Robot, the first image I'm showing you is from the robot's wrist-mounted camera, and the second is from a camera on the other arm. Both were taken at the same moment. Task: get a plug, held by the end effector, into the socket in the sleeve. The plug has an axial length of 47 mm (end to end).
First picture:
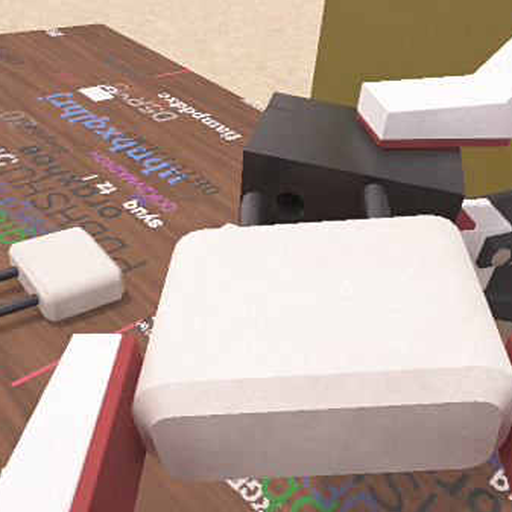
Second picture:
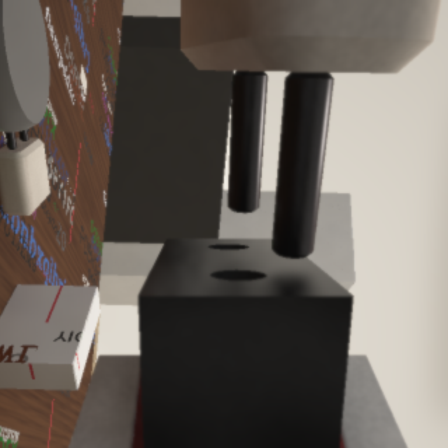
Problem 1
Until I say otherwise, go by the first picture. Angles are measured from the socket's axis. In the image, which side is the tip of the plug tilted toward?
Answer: Left

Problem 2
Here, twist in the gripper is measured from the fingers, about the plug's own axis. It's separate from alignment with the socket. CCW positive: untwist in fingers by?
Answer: -5°

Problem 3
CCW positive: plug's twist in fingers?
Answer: +5°

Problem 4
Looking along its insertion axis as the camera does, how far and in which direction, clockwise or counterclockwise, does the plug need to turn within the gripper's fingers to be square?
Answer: It needs to turn 5° clockwise in the fingers.

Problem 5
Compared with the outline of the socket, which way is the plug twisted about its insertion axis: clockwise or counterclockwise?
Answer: It's twisted counterclockwise.

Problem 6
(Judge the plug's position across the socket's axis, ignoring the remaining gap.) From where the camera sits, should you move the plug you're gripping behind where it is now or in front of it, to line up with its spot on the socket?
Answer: Behind

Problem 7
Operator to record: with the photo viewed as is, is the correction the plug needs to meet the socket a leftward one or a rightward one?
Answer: Rightward

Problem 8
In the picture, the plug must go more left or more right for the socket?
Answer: More right

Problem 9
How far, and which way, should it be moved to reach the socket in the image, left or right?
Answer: 5.6 mm right
